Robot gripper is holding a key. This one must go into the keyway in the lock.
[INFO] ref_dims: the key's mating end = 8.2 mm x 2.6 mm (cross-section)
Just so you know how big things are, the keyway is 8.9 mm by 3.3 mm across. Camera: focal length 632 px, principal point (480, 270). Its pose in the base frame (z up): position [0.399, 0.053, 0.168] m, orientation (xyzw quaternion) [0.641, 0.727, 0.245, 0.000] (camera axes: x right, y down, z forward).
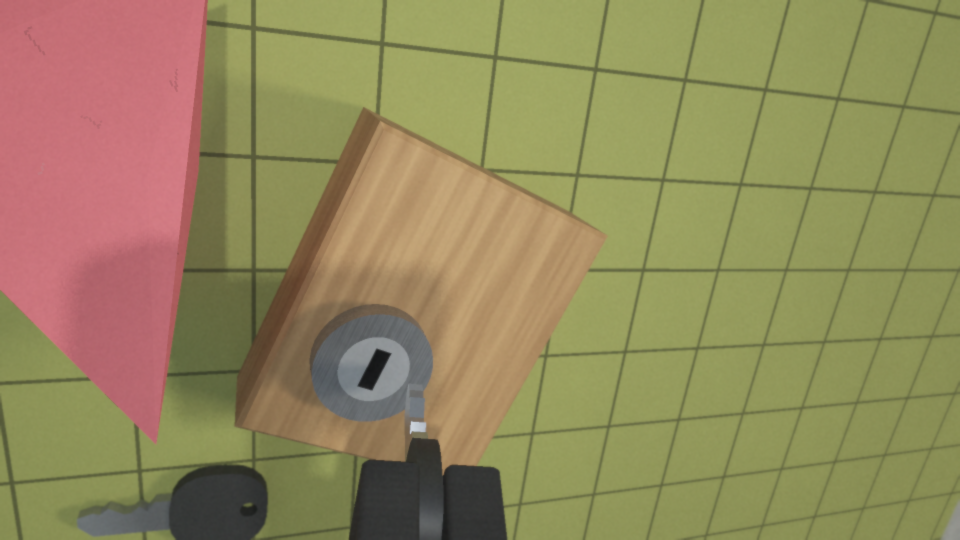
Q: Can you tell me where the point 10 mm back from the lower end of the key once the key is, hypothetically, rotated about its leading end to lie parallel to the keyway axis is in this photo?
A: (426, 418)
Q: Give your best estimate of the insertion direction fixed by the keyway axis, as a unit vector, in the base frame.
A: [0.00, 0.00, -1.00]
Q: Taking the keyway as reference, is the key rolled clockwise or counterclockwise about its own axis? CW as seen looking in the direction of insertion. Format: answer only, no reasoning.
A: Counterclockwise
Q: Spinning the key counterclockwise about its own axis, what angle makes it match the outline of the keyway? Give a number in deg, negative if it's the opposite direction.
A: -19
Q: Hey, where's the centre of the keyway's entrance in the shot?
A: (374, 369)
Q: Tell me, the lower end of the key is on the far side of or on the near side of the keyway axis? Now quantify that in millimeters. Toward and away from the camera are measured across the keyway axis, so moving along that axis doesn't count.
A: 4.0 mm to the far side
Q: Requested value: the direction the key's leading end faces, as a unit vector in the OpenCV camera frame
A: [-0.11, -0.51, 0.85]
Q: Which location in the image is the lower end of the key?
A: (414, 388)
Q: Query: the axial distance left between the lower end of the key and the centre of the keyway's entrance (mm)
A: 5.6
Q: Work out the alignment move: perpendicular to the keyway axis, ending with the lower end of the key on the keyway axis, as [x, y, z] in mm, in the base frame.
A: [-1.0, -7.0, 0.0]
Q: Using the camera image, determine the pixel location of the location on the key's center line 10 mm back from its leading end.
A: (415, 426)
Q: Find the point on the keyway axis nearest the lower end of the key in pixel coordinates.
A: (379, 384)
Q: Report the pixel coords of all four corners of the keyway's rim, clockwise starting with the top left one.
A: (376, 348), (391, 353), (372, 390), (356, 386)
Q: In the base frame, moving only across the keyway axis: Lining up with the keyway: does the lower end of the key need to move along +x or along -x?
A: -x
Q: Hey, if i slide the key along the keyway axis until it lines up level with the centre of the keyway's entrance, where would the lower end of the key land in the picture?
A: (408, 374)
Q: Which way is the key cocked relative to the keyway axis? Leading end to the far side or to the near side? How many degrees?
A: 6° to the near side
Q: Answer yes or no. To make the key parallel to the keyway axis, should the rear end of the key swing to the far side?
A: No
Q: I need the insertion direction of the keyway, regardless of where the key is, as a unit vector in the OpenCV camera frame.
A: [-0.31, -0.36, 0.88]
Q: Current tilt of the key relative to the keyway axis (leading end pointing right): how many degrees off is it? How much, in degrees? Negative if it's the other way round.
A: 14
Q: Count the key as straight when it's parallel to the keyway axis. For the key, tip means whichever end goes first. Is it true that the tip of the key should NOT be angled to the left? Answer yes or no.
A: no
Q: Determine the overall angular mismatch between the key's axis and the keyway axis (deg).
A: 15
